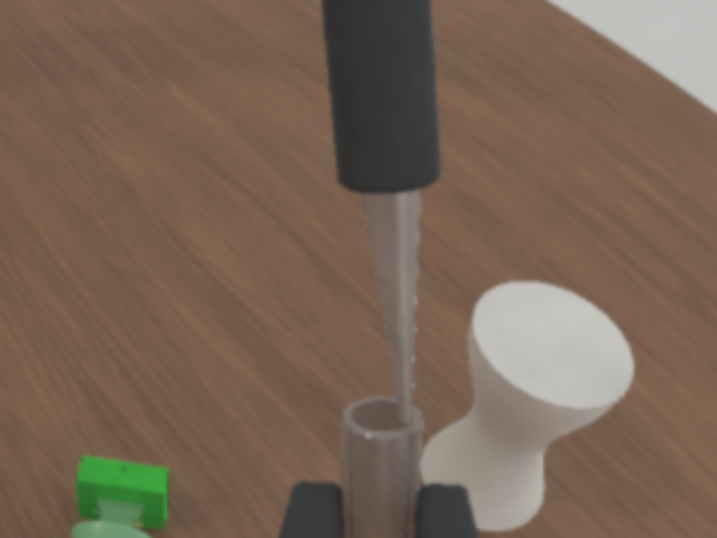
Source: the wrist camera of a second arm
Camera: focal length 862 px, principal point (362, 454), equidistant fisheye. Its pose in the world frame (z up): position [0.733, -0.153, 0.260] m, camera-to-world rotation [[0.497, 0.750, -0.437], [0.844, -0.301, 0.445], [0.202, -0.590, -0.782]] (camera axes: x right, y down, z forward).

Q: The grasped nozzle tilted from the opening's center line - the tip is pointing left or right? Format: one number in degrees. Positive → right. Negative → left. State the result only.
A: 5
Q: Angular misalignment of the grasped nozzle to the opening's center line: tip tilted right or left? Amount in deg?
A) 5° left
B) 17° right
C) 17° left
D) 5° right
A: D
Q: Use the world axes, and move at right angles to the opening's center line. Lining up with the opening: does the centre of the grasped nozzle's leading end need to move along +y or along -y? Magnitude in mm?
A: 2 mm -y
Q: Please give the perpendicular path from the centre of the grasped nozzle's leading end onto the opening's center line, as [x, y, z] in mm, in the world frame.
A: [-3.4, -1.9, -1.4]
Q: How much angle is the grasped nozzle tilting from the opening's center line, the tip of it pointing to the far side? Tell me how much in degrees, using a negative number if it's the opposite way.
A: -1
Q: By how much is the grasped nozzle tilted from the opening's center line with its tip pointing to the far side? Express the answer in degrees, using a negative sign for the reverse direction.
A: -1
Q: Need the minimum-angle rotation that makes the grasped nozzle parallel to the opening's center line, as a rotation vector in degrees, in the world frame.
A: [-3, 4, -1]
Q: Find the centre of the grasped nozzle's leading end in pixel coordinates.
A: (405, 421)
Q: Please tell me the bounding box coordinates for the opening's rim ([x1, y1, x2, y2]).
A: [350, 400, 413, 431]
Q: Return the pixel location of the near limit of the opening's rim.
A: (381, 431)
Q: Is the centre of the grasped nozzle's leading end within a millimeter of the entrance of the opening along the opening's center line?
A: Yes
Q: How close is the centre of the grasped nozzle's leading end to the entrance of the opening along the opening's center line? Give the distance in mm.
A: 0 mm
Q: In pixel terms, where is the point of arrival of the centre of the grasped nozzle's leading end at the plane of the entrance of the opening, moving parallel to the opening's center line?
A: (405, 422)
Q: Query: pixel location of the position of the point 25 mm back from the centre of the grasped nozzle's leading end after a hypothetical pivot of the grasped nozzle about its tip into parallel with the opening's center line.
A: (411, 267)
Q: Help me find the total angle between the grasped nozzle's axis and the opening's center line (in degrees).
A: 5
